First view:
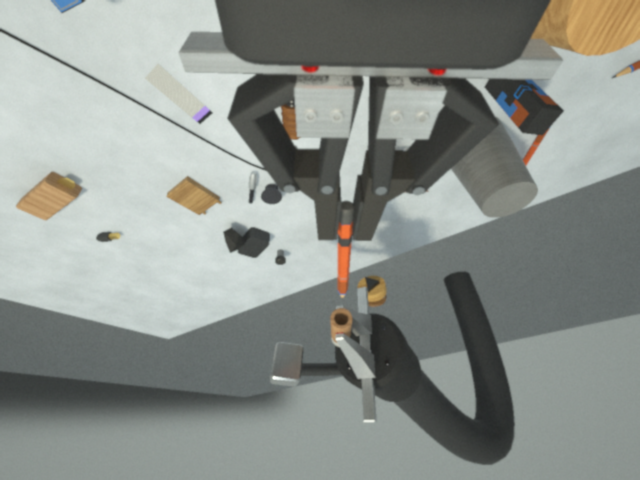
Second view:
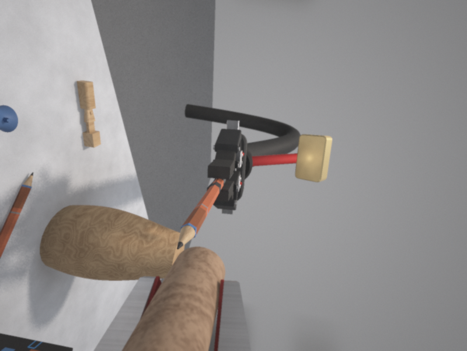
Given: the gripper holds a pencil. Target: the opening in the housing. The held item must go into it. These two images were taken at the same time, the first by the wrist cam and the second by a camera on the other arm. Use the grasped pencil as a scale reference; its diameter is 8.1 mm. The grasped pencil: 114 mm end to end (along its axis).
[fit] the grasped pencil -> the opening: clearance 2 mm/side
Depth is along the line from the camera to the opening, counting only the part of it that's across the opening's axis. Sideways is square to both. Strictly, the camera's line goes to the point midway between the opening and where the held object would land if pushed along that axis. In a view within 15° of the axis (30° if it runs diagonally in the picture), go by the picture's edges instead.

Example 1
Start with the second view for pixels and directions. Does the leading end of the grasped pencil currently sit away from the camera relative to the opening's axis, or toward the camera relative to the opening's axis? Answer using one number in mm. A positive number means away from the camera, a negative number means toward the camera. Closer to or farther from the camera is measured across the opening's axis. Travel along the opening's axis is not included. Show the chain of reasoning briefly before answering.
The second view: leading end at (177,248), opening at (199,269)
The first view: leading end at (342,297), opening at (341,318)
Let g be the gap along the axis, d the offset away from the second view's camera, and s the offset to the right in the second view
s ≈ -11.0 mm
In the second view it looks 4.1 mm out along the axis: 0.61 g - 0.79 d - 0.08 s = 4.1
In the first view it looks 0.1 mm across the axis (right is positive): 0.89 d + 0.46 s = 0.1
Solving: g = 12.8 mm, d = 5.8 mm
Answer: 5.8
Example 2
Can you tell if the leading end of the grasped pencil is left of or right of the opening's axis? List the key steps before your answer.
Leading end at (177,248), opening at (199,269)
Gap along the axis ≈ 13.0 mm
Pushed straight in, it lands at (165,267)
Its miss has a component of 31.2 px left
Scale that way ≈ 2.83 px/mm
Offset = 31.2 / 2.83 = 11.0 mm
Answer: left
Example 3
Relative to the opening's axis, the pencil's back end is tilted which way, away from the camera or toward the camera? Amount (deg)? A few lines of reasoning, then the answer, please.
Leading end at (177,248)
50 mm back along its center line: (204,205)
If it were straight, that would be at (204,205)
The difference has a component of 0.0 px toward the camera
At about 1.52 px/mm, that's 0.0 / 1.52 = 0.0 mm
Its back end leans asin(0.0 / 50) = 0° that way
Answer: 0 degrees
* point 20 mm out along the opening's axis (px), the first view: (341,309)
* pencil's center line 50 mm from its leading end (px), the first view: (343,268)
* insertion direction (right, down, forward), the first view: [0.05, 0.56, 0.83]
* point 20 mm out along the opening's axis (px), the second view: (211,240)
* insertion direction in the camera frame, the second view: [-0.11, 0.23, -0.97]
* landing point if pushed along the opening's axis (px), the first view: (342,304)
